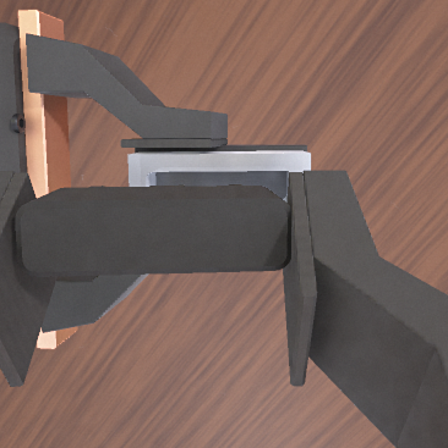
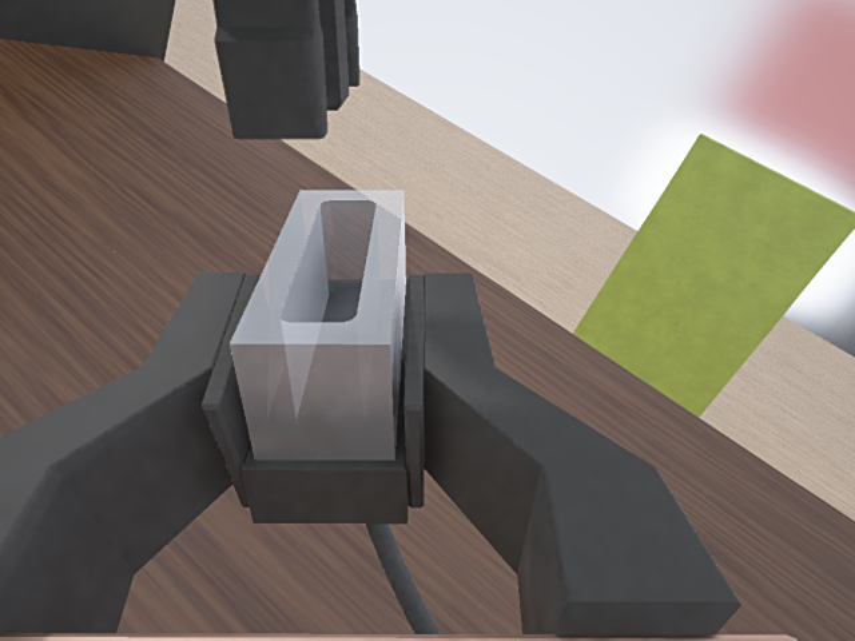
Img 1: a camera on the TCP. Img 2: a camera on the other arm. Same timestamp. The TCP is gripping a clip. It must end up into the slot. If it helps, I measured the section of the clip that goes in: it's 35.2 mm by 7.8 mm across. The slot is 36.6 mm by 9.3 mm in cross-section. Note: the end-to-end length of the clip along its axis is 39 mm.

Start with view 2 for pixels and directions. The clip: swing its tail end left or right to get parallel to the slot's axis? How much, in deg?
1° left
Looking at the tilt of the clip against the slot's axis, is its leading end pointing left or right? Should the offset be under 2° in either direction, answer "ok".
ok
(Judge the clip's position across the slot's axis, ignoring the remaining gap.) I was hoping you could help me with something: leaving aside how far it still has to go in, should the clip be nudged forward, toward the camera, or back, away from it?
back
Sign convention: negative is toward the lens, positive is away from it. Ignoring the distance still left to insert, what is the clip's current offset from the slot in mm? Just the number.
-10.4
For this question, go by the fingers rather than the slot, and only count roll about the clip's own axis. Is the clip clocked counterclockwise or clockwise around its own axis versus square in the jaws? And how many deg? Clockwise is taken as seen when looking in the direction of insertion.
0°
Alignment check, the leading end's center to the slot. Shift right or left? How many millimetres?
1.4 mm right
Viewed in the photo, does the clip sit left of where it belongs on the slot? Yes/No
Yes
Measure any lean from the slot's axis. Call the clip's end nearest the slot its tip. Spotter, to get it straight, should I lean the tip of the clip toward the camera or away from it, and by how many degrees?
Away from the camera, 4°
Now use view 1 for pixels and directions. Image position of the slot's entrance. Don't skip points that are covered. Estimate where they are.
(220, 189)
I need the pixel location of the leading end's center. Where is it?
(167, 203)
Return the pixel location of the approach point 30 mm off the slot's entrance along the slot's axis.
(216, 205)
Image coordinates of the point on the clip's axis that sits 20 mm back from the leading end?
(163, 218)
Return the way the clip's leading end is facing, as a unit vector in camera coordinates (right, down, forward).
[-0.10, -0.13, 0.99]
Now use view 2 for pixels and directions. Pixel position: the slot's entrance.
(335, 250)
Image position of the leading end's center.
(309, 105)
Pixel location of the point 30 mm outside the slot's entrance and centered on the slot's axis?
(314, 17)
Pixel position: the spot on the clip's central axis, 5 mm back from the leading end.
(305, 54)
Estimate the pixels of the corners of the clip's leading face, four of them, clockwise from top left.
(231, 139), (300, 82), (360, 82), (323, 139)
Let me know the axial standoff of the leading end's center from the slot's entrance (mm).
22.9
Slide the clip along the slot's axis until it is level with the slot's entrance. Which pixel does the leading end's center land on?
(328, 288)
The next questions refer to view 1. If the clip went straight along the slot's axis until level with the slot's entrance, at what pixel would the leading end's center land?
(178, 192)
